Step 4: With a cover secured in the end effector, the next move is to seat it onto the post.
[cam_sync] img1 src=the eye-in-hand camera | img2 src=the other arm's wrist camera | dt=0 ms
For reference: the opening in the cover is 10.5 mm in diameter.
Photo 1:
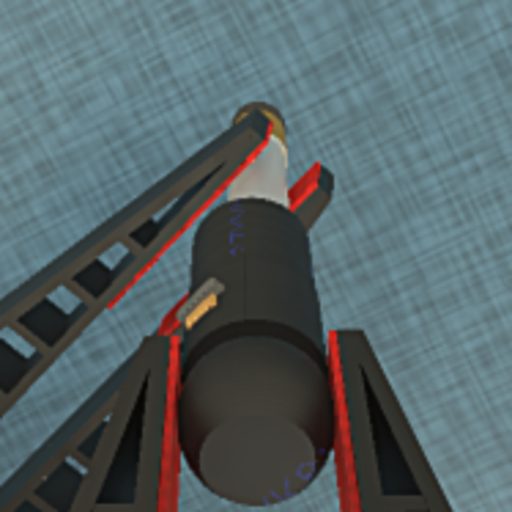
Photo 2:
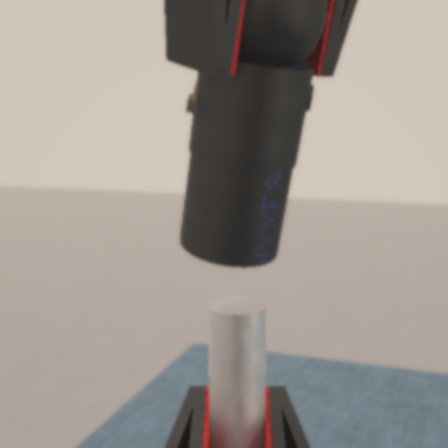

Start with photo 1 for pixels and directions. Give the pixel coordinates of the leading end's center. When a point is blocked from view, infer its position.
(251, 249)
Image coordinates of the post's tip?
(258, 234)
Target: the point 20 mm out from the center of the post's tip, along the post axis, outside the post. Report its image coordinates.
(258, 281)
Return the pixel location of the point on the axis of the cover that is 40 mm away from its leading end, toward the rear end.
(256, 434)
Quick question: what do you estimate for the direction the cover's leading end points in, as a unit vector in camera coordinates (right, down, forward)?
[-0.01, -0.44, 0.90]
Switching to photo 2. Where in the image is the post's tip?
(237, 305)
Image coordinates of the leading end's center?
(228, 247)
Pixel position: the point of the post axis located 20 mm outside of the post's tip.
(237, 186)
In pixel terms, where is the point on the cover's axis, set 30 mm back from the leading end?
(257, 61)
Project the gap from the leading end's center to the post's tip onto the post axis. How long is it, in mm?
9.9 mm
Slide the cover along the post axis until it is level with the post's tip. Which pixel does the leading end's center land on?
(228, 304)
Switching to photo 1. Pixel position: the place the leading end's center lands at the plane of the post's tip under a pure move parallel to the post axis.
(251, 227)
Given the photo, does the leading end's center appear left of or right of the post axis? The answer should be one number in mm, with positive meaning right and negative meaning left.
-1.0
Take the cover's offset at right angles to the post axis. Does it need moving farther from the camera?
Yes.
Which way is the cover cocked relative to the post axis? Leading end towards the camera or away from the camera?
Towards
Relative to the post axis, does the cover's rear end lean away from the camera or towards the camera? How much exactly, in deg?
Away, 11 degrees
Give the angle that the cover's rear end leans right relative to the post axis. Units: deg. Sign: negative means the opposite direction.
+1
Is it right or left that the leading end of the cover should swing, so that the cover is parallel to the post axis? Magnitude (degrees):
Right, 1 degree
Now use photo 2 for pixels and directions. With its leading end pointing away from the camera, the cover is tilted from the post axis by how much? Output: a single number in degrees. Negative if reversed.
+8
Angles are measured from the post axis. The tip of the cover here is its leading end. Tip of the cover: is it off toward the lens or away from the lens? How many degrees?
Away from the lens, 8°
